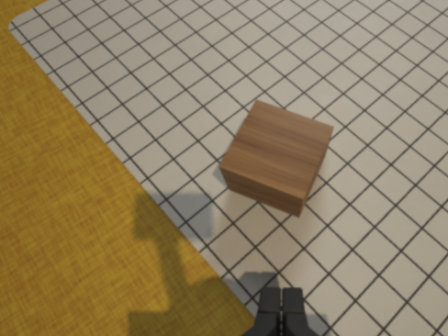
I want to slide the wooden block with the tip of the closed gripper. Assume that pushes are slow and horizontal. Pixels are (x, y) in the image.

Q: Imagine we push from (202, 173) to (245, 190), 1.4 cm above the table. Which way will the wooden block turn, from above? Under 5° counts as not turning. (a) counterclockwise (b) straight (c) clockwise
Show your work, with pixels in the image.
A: In the image, it goes mostly right.
The center of mass is at (278, 160).
The push's line passes below the center of mass.
Pushing right, below the center of mass, turns it counterclockwise.
Answer: a
